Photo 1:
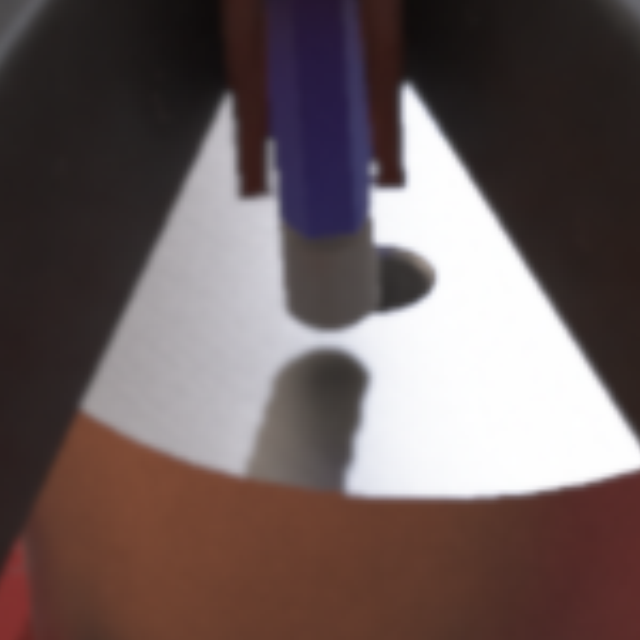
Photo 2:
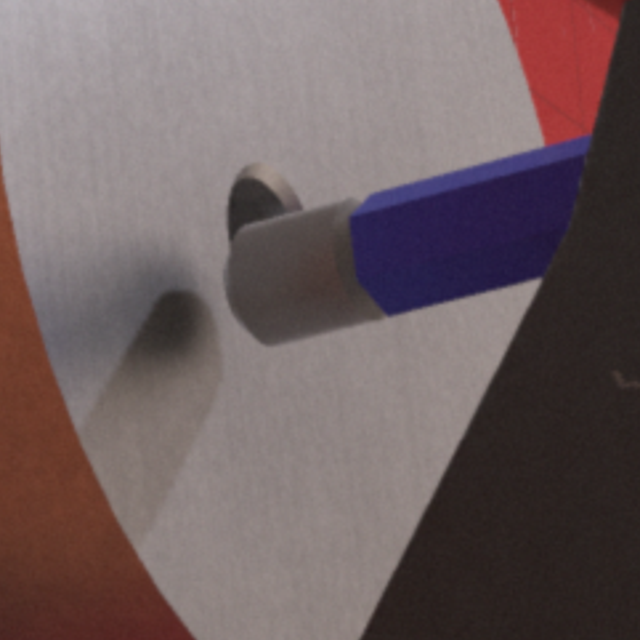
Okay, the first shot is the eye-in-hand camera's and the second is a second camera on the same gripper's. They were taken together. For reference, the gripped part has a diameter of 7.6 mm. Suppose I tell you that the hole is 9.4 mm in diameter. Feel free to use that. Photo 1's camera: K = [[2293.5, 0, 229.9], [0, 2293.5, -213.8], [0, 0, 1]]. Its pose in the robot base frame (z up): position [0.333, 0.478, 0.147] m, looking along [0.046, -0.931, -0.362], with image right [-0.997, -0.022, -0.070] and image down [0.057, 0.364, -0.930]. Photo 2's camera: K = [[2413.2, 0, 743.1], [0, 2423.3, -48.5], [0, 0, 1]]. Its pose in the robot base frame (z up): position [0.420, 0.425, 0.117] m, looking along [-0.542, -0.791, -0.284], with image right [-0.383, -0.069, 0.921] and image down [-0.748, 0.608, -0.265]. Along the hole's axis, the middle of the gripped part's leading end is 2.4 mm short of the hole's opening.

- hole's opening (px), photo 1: (374, 278)
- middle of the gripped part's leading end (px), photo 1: (332, 312)
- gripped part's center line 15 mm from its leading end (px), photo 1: (321, 148)
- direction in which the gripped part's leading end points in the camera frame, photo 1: [0.07, 0.93, 0.36]
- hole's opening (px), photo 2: (273, 244)
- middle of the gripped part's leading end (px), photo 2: (248, 289)
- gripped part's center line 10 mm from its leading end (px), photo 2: (391, 251)
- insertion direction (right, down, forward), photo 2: [-0.92, 0.27, 0.28]
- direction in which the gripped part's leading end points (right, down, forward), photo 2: [-0.92, 0.27, 0.28]
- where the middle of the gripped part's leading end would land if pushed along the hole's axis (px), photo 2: (215, 298)
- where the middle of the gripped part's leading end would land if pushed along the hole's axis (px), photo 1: (333, 337)

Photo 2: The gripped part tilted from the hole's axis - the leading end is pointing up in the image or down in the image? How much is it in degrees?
0°

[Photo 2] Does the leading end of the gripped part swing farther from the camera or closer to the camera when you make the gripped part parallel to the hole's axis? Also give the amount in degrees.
0°

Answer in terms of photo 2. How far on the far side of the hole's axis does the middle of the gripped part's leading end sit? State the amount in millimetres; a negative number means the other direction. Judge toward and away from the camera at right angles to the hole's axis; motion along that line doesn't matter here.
-9

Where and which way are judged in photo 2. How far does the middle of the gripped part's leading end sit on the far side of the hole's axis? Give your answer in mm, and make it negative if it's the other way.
-9

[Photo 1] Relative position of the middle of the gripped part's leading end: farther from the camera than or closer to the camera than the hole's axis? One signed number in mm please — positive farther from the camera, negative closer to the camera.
-8
